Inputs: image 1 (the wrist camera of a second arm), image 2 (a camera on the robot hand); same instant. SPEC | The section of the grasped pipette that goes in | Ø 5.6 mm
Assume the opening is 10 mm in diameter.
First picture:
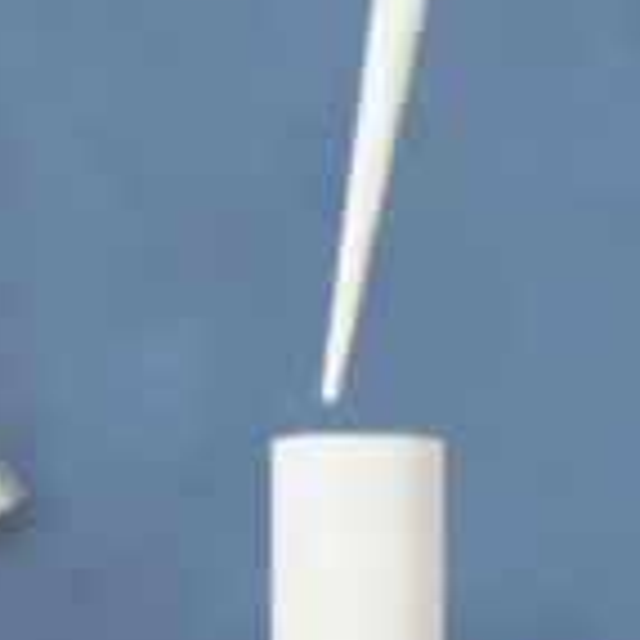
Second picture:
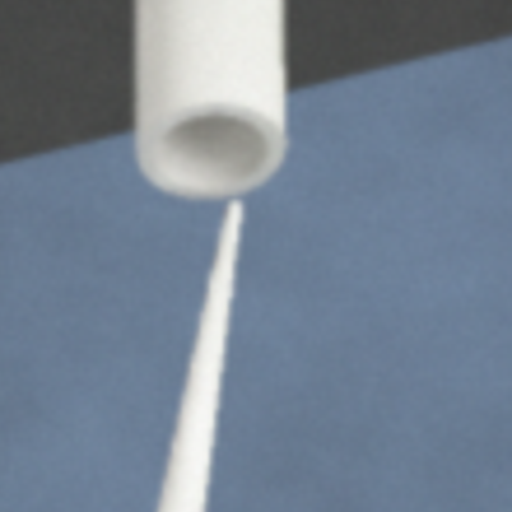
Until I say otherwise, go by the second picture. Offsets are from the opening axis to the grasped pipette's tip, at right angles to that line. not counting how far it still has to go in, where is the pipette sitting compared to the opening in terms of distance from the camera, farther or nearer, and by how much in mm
farther, 3 mm
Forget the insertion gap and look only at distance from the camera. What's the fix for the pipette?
Move it toward the camera.
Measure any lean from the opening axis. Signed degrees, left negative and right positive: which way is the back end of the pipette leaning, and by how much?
-9.8°
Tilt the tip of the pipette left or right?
Left
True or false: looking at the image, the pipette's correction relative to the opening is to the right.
False
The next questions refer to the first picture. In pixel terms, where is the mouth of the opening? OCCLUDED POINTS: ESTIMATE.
x=358, y=442
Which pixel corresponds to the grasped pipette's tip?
x=329, y=400
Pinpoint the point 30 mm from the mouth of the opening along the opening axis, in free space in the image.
x=358, y=54
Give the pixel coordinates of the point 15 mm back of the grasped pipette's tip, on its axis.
x=362, y=212
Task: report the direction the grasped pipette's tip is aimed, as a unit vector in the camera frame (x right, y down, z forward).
[-0.17, 0.98, -0.05]
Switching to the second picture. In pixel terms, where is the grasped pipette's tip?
x=234, y=205
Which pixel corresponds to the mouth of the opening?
x=211, y=152
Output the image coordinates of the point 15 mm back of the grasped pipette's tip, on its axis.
x=208, y=354
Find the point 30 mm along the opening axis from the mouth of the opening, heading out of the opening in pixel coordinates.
x=217, y=464
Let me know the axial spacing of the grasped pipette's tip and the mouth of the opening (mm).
4
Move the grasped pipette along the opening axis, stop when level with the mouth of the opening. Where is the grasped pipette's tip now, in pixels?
x=233, y=171
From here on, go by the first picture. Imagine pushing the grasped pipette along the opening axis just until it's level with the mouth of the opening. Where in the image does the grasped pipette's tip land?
x=329, y=445
